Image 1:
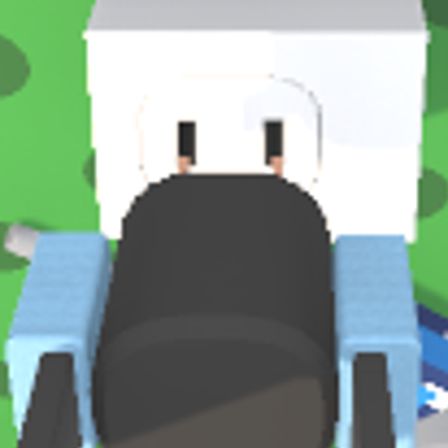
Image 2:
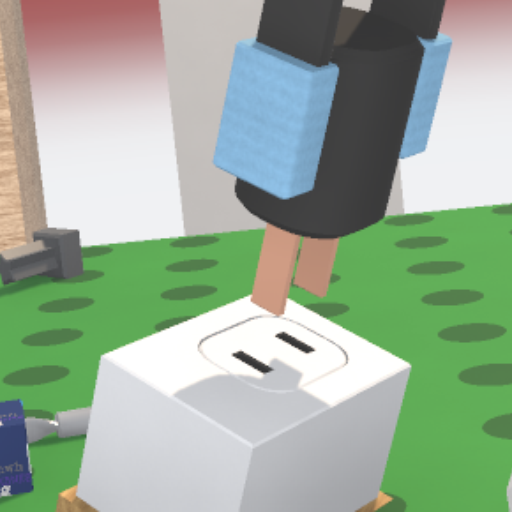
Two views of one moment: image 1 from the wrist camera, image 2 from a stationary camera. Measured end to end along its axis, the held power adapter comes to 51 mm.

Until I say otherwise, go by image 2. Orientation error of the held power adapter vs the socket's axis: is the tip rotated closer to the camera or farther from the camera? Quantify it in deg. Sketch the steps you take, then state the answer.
If it were straight, the held power adapter would be seen about 64° from end-on
It's seen about 64° from end-on
Its back end leans 64 - 64 = 0°
Final answer: 0°
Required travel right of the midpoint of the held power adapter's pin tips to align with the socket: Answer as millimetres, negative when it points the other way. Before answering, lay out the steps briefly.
Tip at (288, 300), socket at (274, 352)
Gap along the axis ≈ 11.2 mm
Pushed straight in, it lands at (276, 355)
Its miss has a component of 2.6 px right
Scale that way ≈ 5.61 px/mm
Offset = 2.6 / 5.61 = 0.5 mm
Final answer: -0.5
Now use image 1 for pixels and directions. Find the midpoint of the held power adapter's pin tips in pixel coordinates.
(231, 176)
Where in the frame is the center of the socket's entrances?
(230, 143)
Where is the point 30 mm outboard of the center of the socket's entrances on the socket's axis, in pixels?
(221, 256)
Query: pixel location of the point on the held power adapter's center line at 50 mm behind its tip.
(214, 409)
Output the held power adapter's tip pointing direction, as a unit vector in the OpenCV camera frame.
[0.00, -0.52, 0.85]
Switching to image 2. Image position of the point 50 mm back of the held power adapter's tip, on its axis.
(347, 33)
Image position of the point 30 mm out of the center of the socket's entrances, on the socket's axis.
(307, 201)
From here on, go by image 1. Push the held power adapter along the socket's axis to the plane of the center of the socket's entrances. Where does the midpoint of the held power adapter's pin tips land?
(234, 138)
